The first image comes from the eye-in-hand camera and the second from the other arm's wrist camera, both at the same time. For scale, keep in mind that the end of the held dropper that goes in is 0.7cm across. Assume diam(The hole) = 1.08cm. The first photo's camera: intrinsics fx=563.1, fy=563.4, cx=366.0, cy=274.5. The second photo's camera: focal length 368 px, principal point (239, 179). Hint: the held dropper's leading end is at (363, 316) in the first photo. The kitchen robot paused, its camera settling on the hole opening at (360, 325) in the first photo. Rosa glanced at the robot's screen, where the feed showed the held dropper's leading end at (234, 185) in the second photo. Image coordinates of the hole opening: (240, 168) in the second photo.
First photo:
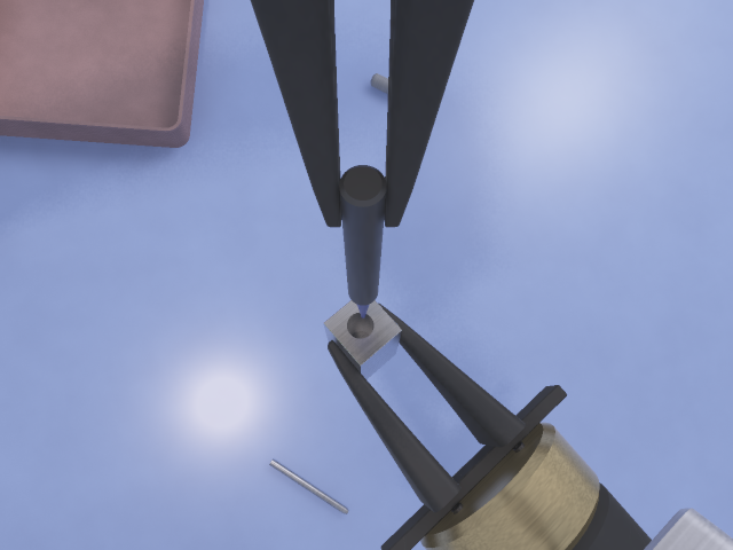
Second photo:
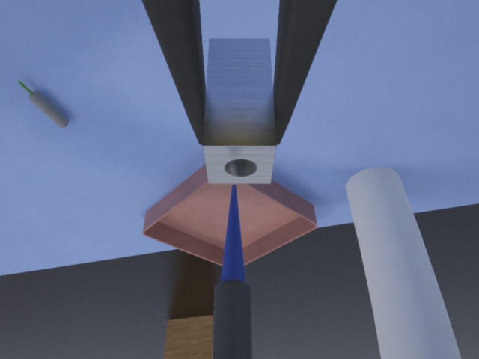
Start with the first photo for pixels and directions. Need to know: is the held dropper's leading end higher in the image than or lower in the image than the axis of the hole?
higher
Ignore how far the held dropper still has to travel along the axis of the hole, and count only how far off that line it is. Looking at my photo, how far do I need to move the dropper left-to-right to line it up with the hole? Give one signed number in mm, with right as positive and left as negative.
-1.1 mm
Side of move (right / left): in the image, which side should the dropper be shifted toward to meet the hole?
Left
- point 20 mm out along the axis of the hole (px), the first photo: (360, 311)
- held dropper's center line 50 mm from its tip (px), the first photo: (363, 272)
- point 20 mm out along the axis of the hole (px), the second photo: (241, 225)
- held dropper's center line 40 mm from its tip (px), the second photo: (232, 318)
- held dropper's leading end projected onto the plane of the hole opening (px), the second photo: (234, 169)
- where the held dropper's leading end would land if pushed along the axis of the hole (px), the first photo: (363, 320)
